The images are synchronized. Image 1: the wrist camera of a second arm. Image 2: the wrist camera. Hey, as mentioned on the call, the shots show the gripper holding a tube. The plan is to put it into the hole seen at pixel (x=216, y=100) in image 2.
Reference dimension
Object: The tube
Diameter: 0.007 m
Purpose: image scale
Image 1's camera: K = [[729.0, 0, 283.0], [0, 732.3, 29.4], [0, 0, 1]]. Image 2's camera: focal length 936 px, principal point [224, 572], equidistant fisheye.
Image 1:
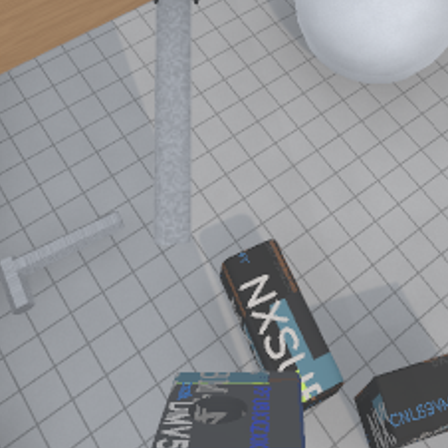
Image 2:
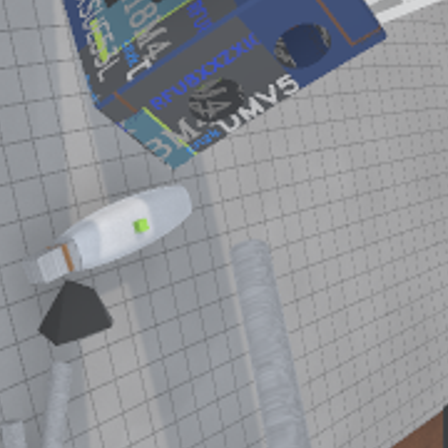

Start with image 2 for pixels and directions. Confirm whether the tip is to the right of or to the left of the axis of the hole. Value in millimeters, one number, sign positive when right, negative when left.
-4.5
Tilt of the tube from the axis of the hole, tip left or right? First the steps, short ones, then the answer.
Tip at [249, 250]
30 mm back along its center line: [280, 404]
If it were straight, that would be at [301, 392]
The difference has a component of 23.9 px left
At about 6.26 px/mm, that's 23.9 / 6.26 = 3.8 mm
Its back end leans asin(3.8 / 30) = 7° that way, so its tip points right
Answer: right
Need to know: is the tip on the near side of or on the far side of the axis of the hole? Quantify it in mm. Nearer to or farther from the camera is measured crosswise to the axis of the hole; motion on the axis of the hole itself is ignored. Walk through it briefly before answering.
Image 2: tip at [249, 250], hole at [216, 100]
Image 1: tip at [172, 242], hole at [218, 409]
Let g be the gap along the axis, d the offset away from image 2's camera, and s the offset to the right in image 2
s ≈ -4.5 mm
In image 2 it looks 26.5 mm out along the axis: 0.69 g + 0.73 d + 0.01 s = 26.5
In image 1 it looks -8.6 mm across the axis (right is positive): -0.92 d - 0.38 s = -8.6
Solving: g = 26.6 mm, d = 11.2 mm
Answer: far side, 11.2 mm
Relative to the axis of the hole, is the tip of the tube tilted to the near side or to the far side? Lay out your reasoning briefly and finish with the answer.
If it were straight, the tube would be seen about 53° from end-on
It's seen about 57° from end-on
Its back end leans 57 - 53 = 4° to the far side, so its tip points to the near side
Answer: near side
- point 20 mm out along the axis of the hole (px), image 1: [218, 292]
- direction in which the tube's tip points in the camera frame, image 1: [0.02, 0.98, -0.19]
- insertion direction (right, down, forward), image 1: [0.00, 1.00, -0.05]
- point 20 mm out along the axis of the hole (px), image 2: [247, 175]
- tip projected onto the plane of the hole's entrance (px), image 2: [209, 148]
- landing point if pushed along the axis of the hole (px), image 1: [171, 390]
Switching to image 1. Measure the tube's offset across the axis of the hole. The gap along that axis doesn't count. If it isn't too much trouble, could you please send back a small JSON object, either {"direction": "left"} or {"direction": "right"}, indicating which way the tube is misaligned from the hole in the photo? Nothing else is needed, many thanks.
{"direction": "left"}
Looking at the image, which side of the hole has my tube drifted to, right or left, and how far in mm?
Left, 8.4 mm
